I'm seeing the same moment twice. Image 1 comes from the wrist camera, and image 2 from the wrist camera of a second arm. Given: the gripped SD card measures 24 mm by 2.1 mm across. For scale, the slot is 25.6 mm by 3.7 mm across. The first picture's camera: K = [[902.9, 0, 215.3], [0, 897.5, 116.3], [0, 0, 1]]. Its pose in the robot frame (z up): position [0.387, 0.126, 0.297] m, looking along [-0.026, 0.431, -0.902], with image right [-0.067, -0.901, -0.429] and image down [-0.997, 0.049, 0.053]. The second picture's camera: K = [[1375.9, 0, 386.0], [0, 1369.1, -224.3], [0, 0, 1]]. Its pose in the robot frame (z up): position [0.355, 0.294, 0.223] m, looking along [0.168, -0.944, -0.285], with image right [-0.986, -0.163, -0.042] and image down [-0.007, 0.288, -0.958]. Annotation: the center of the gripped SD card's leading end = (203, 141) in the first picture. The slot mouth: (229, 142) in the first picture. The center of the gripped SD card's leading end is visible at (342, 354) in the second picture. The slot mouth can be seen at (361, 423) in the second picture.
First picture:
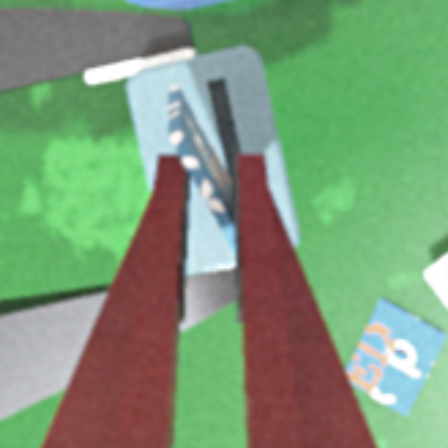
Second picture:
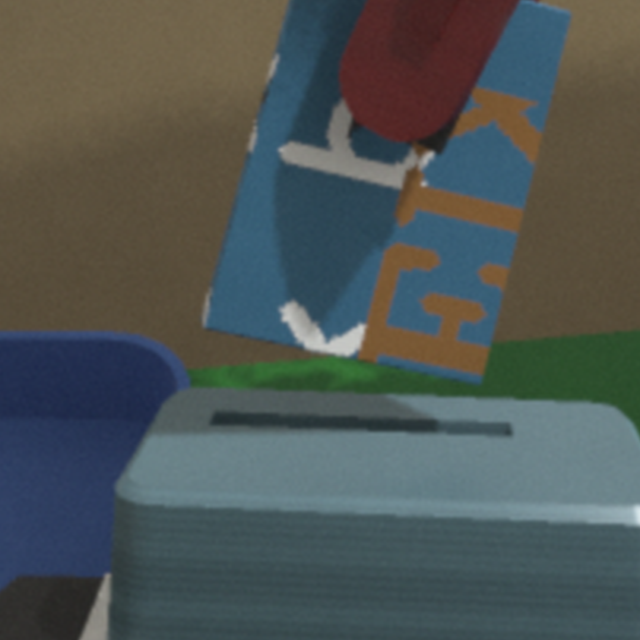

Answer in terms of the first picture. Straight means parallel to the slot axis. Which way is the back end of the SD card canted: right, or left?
It's canted right.
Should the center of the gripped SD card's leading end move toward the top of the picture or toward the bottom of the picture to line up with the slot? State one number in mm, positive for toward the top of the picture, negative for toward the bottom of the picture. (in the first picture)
-0.6
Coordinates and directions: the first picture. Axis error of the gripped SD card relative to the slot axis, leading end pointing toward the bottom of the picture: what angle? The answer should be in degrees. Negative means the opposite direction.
-13
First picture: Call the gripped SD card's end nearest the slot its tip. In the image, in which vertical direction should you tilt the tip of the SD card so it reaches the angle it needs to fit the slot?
Down
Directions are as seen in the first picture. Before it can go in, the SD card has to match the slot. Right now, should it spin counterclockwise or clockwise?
clockwise
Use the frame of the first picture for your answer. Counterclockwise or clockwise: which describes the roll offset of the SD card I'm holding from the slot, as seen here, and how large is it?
Counterclockwise, 16°.
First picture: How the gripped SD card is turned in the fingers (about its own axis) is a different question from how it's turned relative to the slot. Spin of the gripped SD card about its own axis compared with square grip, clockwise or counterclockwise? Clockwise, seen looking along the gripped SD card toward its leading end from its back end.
counterclockwise
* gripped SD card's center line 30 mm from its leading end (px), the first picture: (210, 193)
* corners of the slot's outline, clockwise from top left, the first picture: (206, 81), (224, 76), (253, 204), (234, 208)
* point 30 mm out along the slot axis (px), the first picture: (232, 152)
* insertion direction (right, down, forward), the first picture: [0.00, -0.03, 1.00]
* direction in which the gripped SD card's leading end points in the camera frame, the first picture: [-0.05, -0.25, 0.97]
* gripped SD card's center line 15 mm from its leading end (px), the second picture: (389, 173)
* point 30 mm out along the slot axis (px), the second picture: (373, 65)
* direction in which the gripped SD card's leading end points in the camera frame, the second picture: [-0.26, 0.96, -0.14]
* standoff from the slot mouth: 6.8 mm
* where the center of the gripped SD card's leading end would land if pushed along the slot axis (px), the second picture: (339, 441)
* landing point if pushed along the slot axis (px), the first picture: (204, 139)
